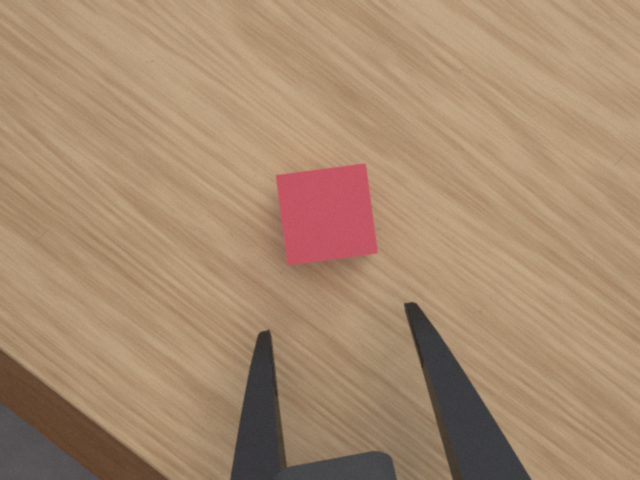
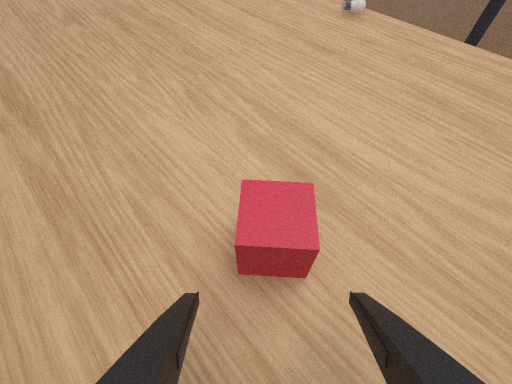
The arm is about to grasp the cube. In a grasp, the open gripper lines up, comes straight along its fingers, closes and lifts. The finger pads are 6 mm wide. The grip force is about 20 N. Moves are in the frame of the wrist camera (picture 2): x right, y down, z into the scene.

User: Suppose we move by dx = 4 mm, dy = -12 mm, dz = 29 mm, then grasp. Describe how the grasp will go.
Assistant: A finger catches its edge, and pushes it aside.

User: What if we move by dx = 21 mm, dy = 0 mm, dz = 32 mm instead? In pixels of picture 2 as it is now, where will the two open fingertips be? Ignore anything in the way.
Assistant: [250, 273] and [366, 273]

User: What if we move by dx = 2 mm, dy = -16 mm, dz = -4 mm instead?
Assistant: [202, 261] and [358, 261]

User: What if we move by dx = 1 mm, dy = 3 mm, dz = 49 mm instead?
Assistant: [217, 269] and [321, 268]

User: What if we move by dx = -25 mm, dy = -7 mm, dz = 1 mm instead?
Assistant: [140, 278] and [289, 278]
